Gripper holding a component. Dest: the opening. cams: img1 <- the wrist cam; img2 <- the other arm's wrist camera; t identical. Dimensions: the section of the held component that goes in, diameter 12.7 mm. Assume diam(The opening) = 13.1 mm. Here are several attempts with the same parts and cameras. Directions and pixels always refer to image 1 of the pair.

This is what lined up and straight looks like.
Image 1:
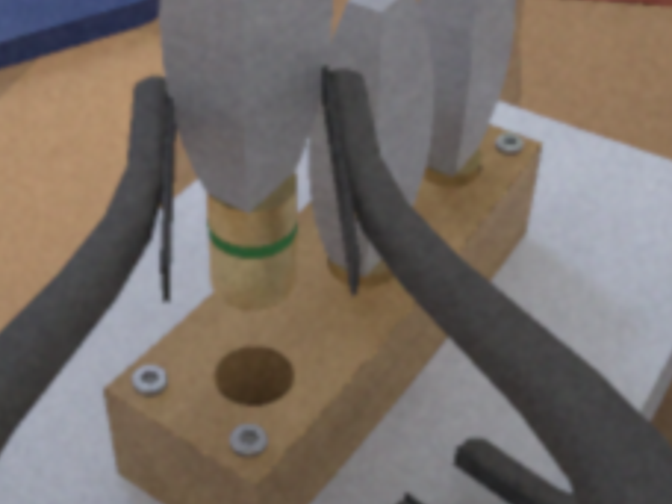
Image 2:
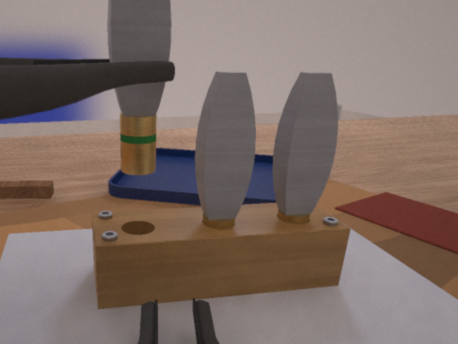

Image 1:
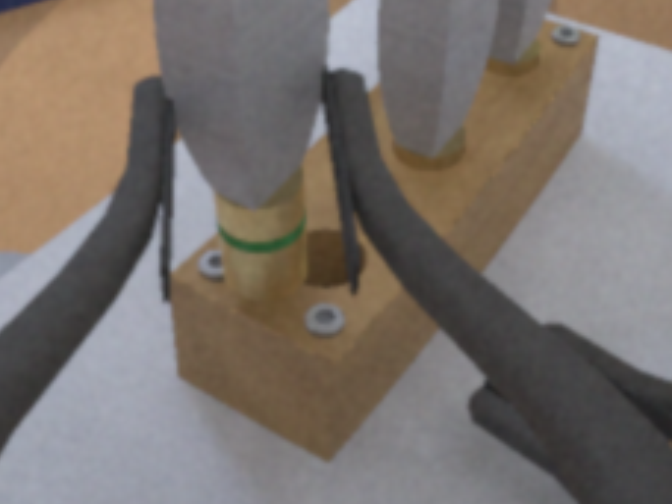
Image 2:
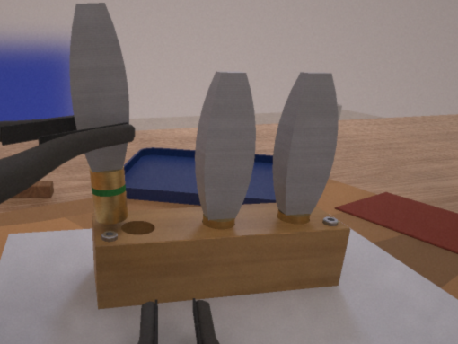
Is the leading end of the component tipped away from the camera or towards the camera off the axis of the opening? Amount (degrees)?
Away, 3 degrees
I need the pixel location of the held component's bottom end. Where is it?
(265, 270)

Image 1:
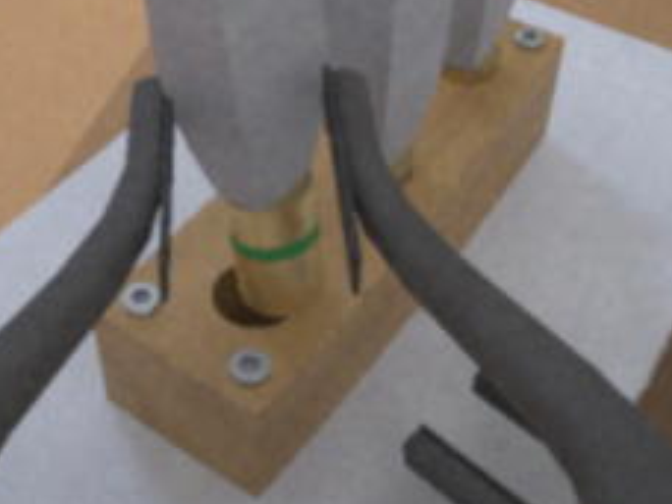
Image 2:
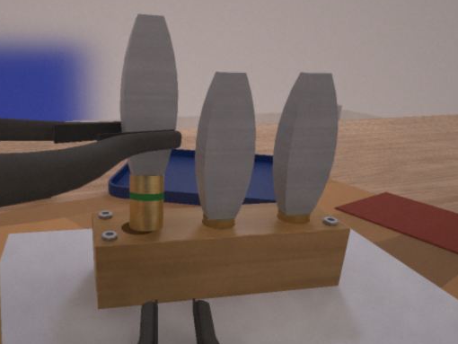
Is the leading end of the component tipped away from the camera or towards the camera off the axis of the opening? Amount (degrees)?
Towards, 8 degrees
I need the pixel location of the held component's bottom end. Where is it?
(284, 287)
